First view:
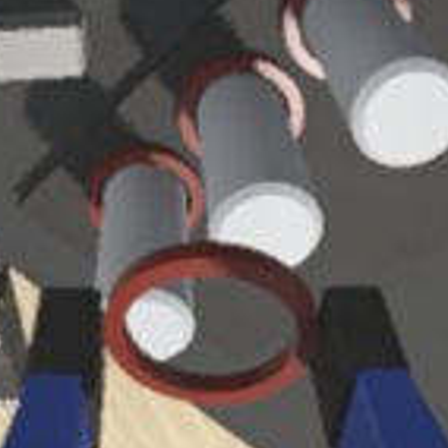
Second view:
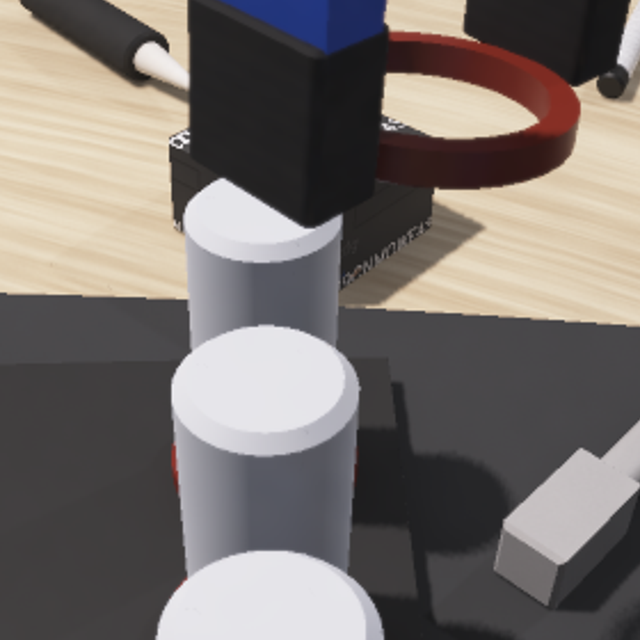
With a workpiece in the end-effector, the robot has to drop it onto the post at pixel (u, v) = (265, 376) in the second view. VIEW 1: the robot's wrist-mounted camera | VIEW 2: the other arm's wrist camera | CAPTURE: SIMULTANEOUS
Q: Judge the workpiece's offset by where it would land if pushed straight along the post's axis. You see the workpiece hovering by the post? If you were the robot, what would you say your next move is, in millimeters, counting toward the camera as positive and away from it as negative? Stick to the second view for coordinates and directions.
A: +4.1 mm
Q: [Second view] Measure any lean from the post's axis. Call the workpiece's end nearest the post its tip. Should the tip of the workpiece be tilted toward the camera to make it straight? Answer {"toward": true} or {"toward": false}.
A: {"toward": false}
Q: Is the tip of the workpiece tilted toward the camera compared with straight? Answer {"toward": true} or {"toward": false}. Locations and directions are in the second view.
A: {"toward": true}
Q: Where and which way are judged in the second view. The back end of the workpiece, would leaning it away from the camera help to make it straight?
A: No
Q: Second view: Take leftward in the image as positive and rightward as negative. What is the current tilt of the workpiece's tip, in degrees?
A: 2°
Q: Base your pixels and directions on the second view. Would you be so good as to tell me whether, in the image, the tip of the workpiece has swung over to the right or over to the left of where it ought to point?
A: It has swung 2° over to the left.
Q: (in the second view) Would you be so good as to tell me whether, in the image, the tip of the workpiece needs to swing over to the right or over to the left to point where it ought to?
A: It needs to swing 2° over to the right.
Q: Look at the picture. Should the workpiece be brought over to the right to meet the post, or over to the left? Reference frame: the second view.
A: left
